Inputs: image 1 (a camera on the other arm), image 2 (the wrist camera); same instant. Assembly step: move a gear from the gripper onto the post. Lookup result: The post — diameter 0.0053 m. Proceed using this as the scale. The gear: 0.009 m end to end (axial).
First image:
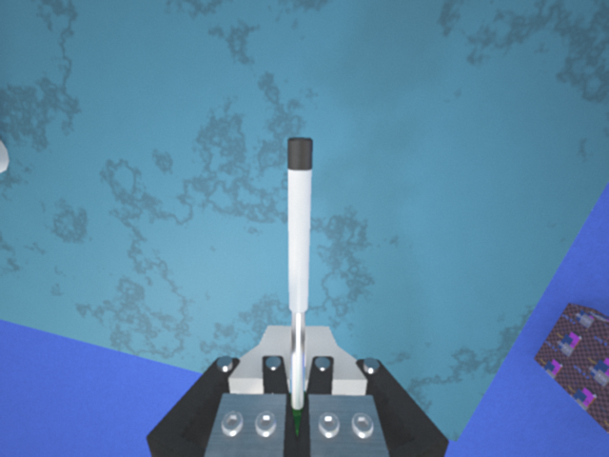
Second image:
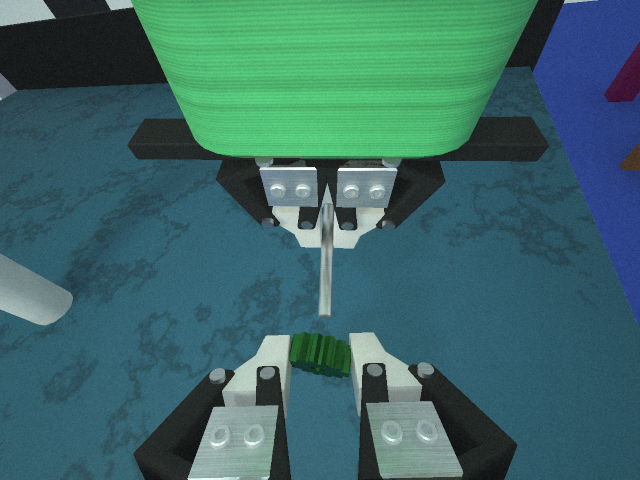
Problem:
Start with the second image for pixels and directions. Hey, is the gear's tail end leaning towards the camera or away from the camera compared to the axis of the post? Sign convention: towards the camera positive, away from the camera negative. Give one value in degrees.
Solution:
+4

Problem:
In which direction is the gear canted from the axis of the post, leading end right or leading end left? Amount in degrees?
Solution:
8° right

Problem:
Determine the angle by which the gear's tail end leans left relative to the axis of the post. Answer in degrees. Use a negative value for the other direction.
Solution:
+8

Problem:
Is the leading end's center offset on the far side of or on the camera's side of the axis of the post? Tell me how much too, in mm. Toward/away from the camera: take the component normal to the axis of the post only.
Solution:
2.9 mm to the far side

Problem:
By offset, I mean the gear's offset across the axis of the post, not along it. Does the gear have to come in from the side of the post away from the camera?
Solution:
Yes
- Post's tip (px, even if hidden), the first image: (297, 404)
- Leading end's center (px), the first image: (296, 410)
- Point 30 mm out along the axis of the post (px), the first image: (297, 444)
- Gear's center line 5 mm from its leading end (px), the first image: (294, 417)
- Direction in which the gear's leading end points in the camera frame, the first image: [0.15, -0.93, -0.33]
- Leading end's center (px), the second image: (322, 342)
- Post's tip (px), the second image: (324, 317)
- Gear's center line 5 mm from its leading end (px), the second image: (319, 356)
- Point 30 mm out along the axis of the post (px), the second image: (321, 408)
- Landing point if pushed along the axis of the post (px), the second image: (323, 319)
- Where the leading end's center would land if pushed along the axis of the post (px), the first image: (296, 397)
